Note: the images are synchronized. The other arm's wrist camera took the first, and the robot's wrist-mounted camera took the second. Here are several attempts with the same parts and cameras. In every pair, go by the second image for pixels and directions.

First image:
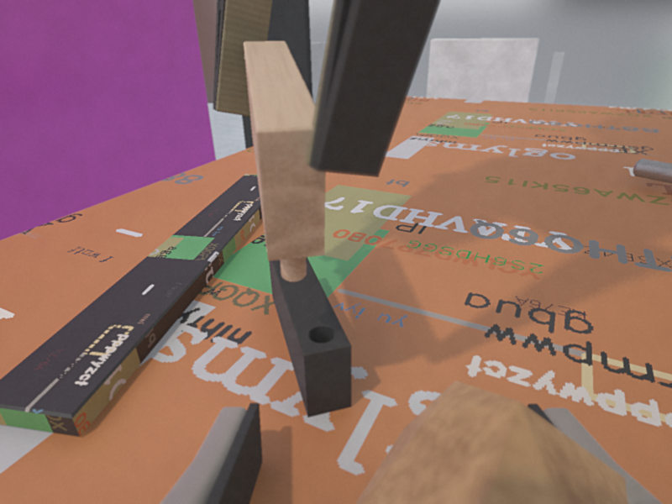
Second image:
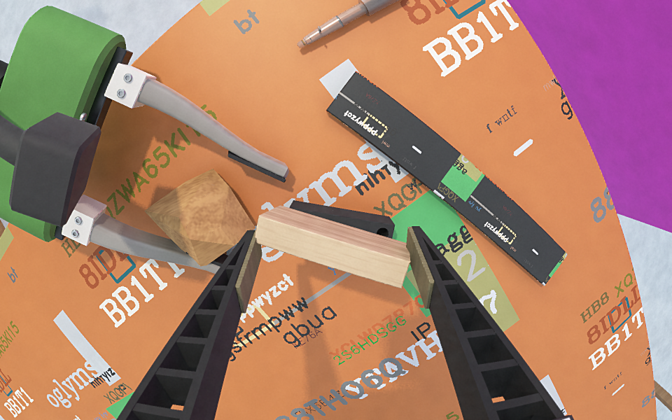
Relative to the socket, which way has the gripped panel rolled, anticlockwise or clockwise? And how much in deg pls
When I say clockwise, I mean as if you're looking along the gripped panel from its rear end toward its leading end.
5° clockwise
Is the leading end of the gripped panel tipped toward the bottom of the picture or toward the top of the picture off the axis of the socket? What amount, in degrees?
2° down
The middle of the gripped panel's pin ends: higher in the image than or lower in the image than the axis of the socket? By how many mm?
3.6 mm higher
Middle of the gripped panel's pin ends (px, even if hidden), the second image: (343,230)
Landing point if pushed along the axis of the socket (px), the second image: (342,219)
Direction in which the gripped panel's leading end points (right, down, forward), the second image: [0.17, -0.16, 0.97]

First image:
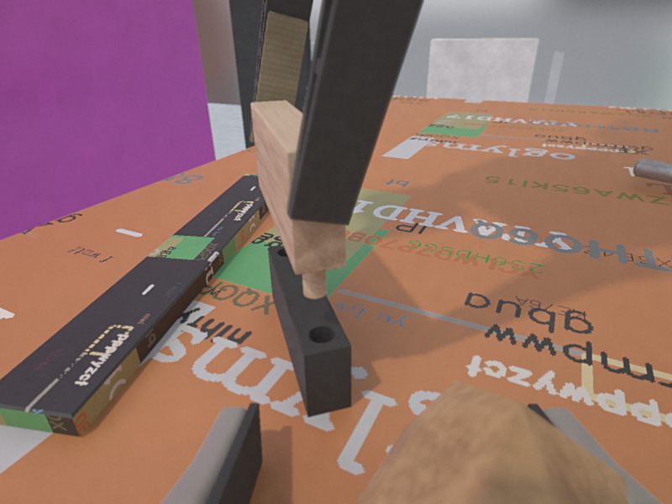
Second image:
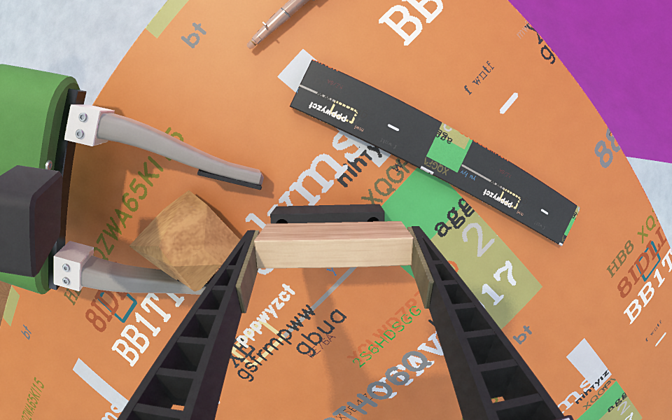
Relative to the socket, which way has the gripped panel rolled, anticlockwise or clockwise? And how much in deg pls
0°
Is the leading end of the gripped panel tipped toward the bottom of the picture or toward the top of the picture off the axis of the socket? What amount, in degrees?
0°
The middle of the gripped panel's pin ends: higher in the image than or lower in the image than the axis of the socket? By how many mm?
0.5 mm higher
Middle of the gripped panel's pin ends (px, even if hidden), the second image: (334,228)
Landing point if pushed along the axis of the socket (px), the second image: (334,223)
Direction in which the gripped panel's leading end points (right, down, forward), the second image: [0.00, -0.20, 0.98]

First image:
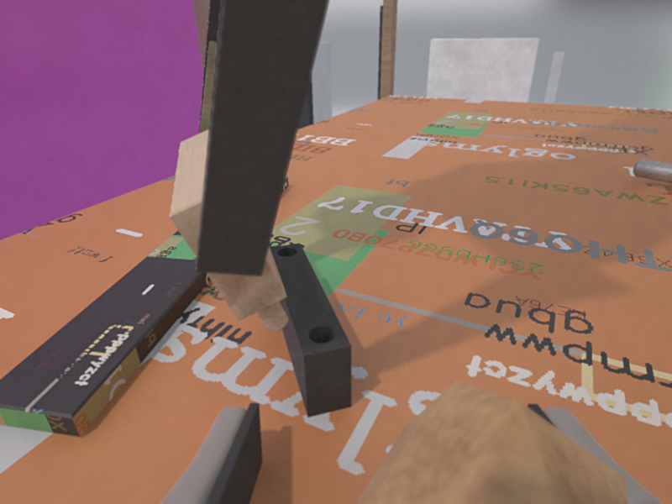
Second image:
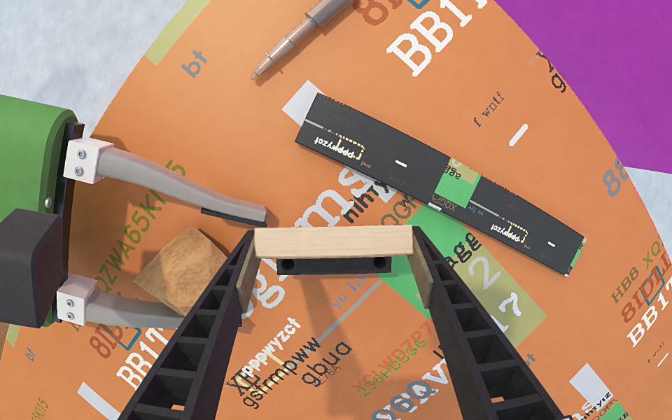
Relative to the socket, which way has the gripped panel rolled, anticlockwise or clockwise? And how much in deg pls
0°
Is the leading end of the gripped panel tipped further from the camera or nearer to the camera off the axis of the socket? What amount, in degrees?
20° further
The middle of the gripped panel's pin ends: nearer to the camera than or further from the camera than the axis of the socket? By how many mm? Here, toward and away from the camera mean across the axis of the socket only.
9.8 mm nearer
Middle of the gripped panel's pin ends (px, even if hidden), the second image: (333,246)
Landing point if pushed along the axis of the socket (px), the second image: (333,244)
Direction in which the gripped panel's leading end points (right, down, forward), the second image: [0.00, 0.16, 0.99]

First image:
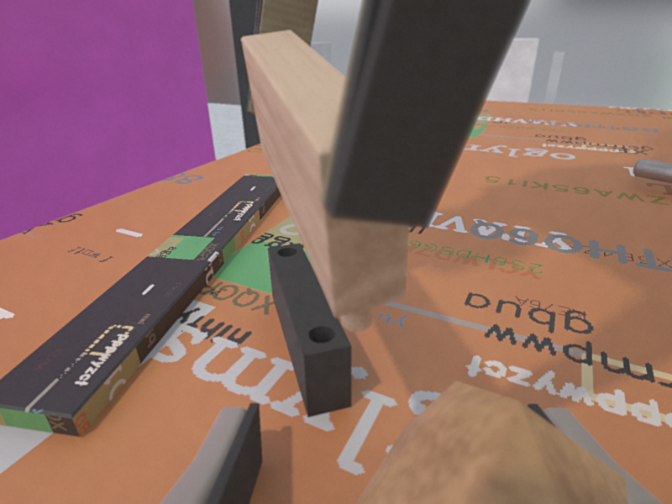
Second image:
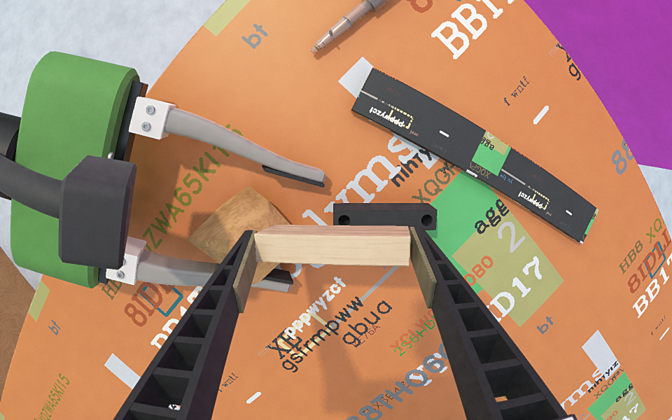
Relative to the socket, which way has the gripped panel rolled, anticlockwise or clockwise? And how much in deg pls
1° anticlockwise
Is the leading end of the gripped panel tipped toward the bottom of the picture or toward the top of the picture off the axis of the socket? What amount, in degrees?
6° down
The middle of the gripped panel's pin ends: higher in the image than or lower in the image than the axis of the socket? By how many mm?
0.3 mm lower
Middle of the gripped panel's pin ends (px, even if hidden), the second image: (343,233)
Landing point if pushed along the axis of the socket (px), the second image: (341,221)
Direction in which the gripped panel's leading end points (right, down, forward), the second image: [0.17, -0.10, 0.98]
